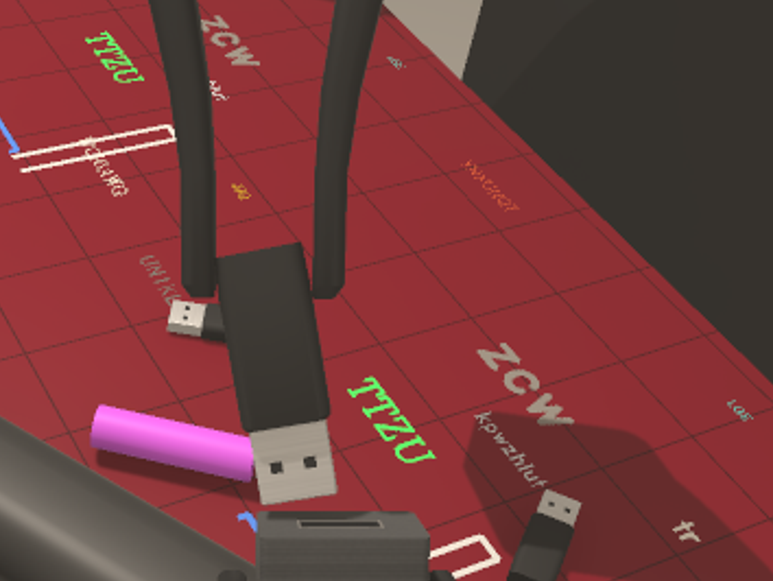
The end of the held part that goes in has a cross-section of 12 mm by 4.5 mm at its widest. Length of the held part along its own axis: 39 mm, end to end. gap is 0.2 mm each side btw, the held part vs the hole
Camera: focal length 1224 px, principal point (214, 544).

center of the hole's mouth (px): (339, 524)
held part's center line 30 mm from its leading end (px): (267, 308)
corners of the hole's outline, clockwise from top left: (299, 520), (377, 520), (381, 527), (301, 527)
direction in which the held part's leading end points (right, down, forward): [0.18, 0.96, 0.22]
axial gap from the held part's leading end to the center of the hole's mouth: 3.3 mm
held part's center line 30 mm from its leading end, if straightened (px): (303, 305)
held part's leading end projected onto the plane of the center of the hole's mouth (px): (299, 517)

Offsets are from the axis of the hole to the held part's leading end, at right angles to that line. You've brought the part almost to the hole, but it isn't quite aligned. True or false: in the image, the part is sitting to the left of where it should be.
True

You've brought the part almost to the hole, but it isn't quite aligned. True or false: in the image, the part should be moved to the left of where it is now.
False

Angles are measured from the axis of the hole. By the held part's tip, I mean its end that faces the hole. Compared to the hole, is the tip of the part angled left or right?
Right.

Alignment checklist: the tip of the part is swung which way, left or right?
right

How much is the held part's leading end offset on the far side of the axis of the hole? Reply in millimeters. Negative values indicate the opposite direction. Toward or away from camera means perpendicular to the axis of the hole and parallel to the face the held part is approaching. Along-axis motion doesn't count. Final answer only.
4.0

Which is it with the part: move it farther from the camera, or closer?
Move it closer to the camera, 4.0 mm.
